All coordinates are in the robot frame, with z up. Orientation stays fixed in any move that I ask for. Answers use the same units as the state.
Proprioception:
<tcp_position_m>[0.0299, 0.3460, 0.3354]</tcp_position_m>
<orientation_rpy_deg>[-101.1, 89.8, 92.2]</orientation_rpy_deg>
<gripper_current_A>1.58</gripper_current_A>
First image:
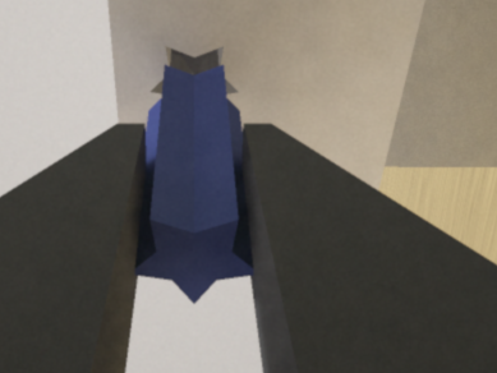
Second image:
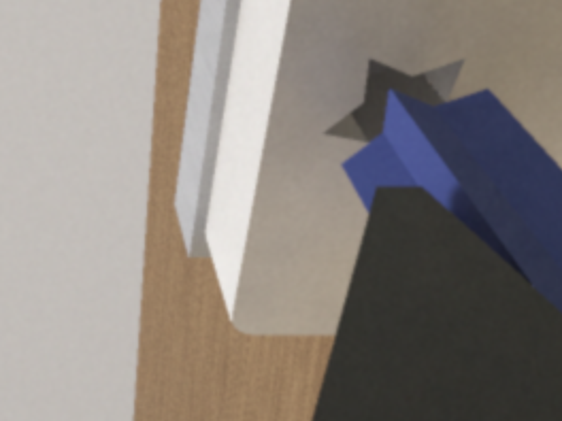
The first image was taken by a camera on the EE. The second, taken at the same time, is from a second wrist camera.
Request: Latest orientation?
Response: [-101.1, 89.8, 92.2]
